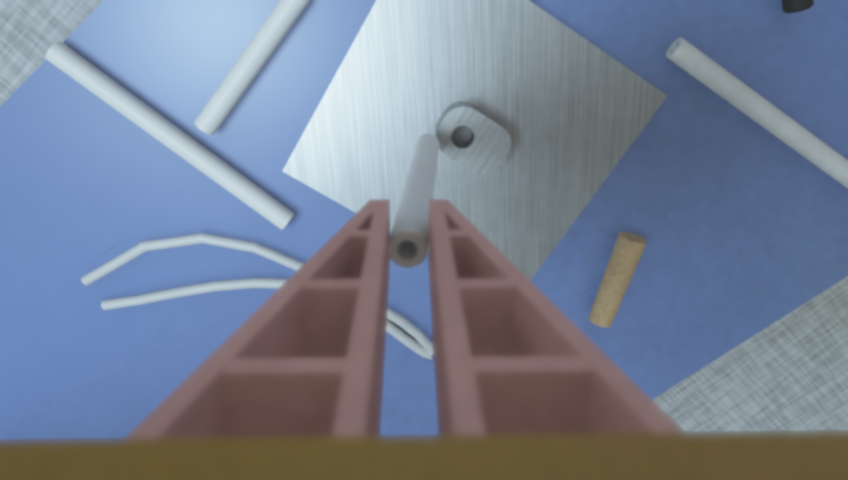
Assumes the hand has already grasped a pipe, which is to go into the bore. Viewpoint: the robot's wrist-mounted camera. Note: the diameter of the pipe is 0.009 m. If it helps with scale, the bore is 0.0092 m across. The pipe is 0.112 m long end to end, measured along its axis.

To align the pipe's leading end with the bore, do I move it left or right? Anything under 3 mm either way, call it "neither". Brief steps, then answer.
Tip at [427, 145], bore at [462, 137]
Gap along the axis ≈ 7.6 mm
Pushed straight in, it lands at [427, 140]
Its miss has a component of 35.0 px left
Scale that way ≈ 2.52 px/mm
Offset = 35.0 / 2.52 = 13.9 mm
So: Right

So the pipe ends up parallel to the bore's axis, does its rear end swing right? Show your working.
Tip at [427, 145]
50 mm back along its center line: [421, 178]
If it were straight, that would be at [428, 181]
The difference has a component of 7.4 px left
At about 3.19 px/mm, that's 7.4 / 3.19 = 2.3 mm
Its rear end leans asin(2.3 / 50) = 3° that way, so its tip points right
So: Yes

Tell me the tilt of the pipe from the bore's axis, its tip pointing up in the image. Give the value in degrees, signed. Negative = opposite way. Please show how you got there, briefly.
Tip at [427, 145]
50 mm back along its center line: [421, 178]
If it were straight, that would be at [428, 181]
The difference has a component of 3.1 px up in the image
At about 3.08 px/mm, that's 3.1 / 3.08 = 1.0 mm
Its rear end leans asin(1.0 / 50) = 1° that way, so its tip points down in the image
So: -1

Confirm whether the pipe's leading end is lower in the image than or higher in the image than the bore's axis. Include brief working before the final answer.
Tip at [427, 145], bore at [462, 137]
Gap along the axis ≈ 7.6 mm
Pushed straight in, it lands at [427, 140]
Its miss has a component of 3.3 px down in the image
Scale that way ≈ 2.5 px/mm
Offset = 3.3 / 2.5 = 1.3 mm
So: Lower

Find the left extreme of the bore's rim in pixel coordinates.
[451, 137]

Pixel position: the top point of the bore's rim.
[462, 125]

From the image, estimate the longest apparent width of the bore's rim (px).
23 px

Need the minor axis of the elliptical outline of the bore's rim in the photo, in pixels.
23 px

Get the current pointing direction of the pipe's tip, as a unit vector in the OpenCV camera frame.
[0.03, -0.35, 0.93]
